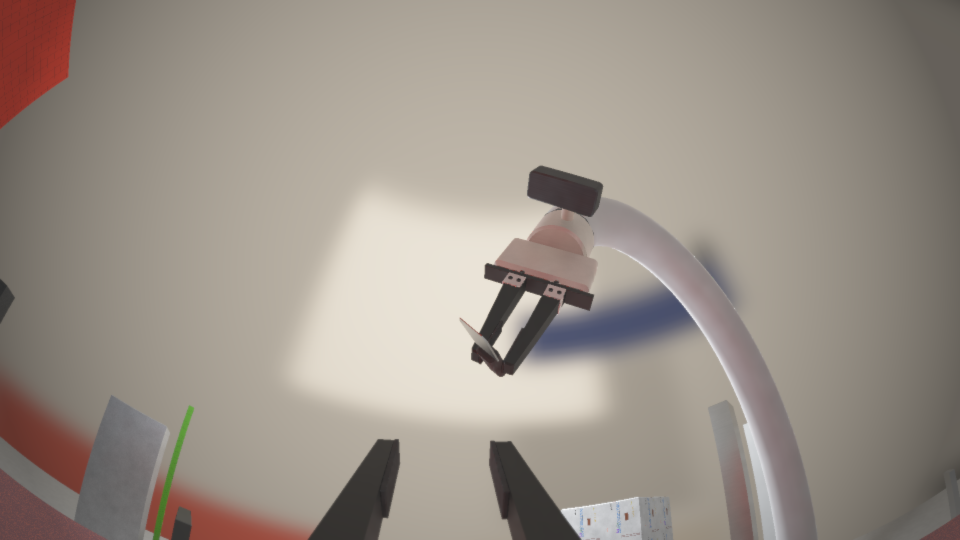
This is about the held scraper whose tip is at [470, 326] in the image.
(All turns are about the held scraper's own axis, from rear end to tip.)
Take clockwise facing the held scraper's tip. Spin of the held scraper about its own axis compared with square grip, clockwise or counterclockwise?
clockwise
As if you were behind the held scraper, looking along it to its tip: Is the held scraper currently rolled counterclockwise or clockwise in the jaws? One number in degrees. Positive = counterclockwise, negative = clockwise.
19
